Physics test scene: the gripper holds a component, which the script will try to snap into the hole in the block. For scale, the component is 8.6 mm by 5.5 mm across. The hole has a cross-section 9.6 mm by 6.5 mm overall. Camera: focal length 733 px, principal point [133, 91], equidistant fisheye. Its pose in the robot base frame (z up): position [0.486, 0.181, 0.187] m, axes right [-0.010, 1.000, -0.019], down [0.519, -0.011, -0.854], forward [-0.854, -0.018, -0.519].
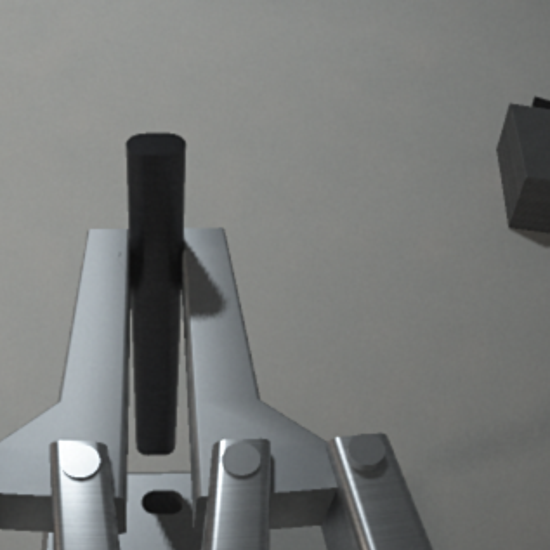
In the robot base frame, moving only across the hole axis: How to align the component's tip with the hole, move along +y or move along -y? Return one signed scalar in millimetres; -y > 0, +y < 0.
-1.6
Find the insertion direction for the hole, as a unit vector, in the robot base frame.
[0.00, 0.00, -1.00]
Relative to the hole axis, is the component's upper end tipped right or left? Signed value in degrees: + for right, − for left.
0
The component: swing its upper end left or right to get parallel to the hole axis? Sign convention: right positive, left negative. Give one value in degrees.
0
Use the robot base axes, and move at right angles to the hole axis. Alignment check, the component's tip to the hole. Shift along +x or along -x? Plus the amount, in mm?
+x, 7.6 mm
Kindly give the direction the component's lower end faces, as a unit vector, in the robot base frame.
[0.00, 0.00, -1.00]
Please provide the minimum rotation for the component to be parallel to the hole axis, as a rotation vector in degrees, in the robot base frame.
[0, 0, 0]
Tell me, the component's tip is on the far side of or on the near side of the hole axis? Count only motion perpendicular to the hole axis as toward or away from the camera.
far side
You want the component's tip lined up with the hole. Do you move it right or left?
right
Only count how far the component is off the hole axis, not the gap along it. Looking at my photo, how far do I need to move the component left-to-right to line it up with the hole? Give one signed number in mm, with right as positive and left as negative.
+1.8 mm
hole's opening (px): [162, 502]
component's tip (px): [155, 445]
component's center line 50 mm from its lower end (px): [156, 292]
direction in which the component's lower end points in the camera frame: [0.02, 0.86, 0.52]
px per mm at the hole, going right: 4.5
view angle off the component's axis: 31°
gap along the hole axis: 13.5 mm
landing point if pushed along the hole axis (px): [155, 474]
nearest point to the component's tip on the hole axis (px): [163, 474]
